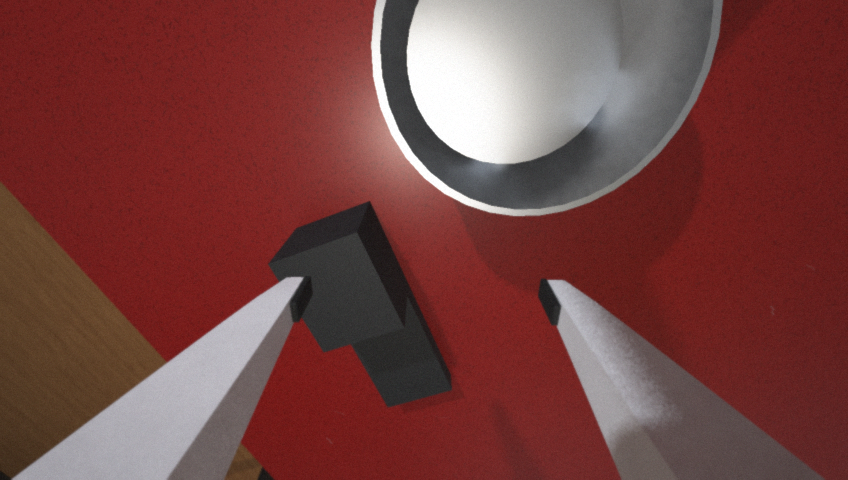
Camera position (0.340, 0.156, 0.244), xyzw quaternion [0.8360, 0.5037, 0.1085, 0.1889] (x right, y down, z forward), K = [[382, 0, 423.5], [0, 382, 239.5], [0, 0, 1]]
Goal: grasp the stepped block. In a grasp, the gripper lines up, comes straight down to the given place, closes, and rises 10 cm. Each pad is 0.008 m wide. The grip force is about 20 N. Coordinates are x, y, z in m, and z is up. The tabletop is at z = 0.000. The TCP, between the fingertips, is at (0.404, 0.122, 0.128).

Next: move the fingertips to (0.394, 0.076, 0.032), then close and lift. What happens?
It slips out as the fingers close.

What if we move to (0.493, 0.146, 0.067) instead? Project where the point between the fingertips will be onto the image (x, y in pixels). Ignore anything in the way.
(536, 330)

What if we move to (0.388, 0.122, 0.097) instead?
(407, 216)

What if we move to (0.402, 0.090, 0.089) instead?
(363, 265)

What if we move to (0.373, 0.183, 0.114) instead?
(549, 114)

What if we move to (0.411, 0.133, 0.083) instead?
(455, 234)

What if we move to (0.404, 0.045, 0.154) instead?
(220, 418)

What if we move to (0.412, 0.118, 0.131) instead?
(426, 310)

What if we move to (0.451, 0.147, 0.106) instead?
(526, 316)
